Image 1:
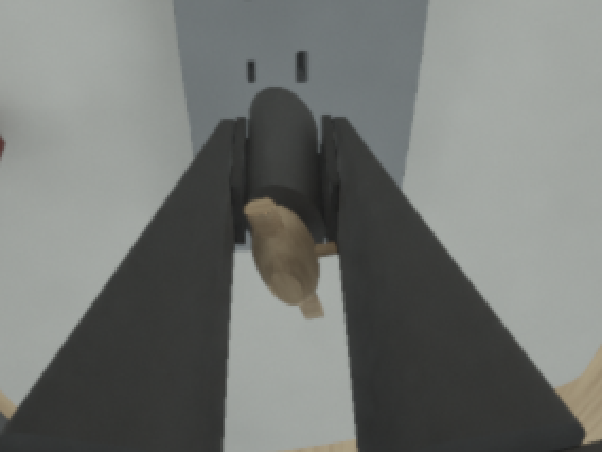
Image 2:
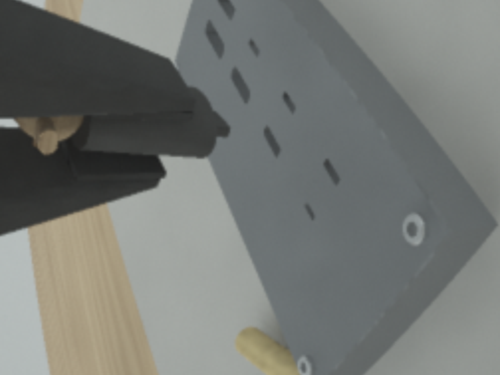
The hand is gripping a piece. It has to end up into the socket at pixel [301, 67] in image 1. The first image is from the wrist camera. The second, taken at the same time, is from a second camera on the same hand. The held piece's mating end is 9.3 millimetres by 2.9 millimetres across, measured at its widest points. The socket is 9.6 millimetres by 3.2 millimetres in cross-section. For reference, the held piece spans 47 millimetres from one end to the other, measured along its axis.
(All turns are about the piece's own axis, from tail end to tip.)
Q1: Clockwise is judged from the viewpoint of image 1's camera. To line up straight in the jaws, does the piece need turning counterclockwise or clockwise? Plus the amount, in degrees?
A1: 14 degrees clockwise

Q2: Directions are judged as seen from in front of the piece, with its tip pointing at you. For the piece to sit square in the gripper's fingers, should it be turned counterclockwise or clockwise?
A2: counterclockwise
